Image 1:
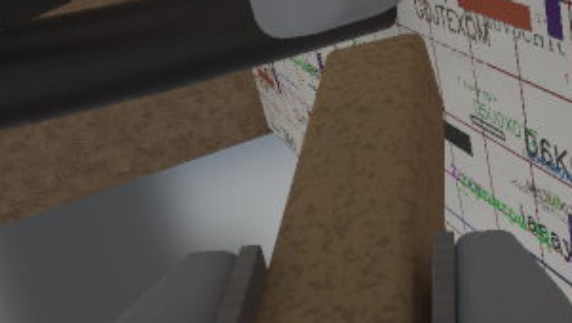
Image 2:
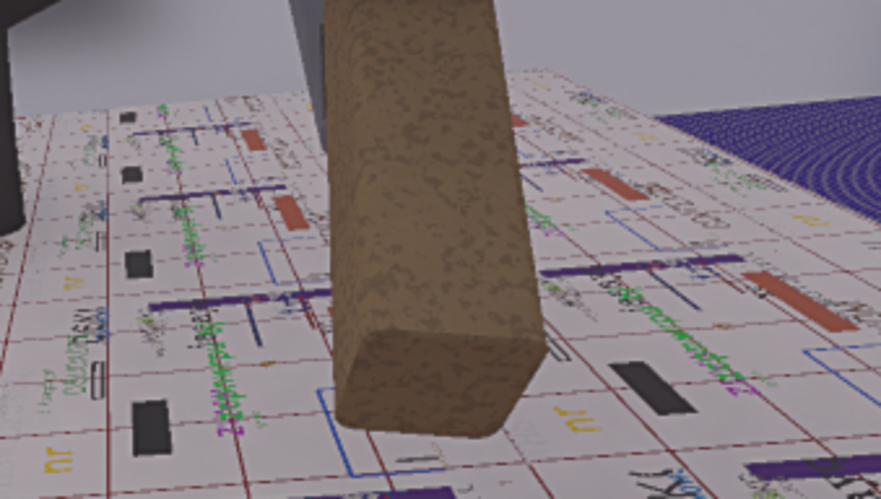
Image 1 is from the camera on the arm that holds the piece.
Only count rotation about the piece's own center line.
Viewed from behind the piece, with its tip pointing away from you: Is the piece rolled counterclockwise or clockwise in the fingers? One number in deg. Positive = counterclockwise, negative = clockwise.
+9
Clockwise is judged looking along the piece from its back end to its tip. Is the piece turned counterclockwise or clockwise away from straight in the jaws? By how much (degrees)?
counterclockwise, 9 deg
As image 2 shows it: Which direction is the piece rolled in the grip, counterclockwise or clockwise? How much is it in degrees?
clockwise, 9 deg
